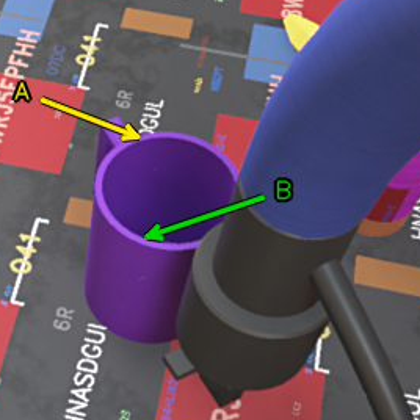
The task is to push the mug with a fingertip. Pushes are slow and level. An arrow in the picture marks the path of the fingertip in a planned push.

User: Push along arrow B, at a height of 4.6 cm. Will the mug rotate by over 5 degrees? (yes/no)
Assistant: no
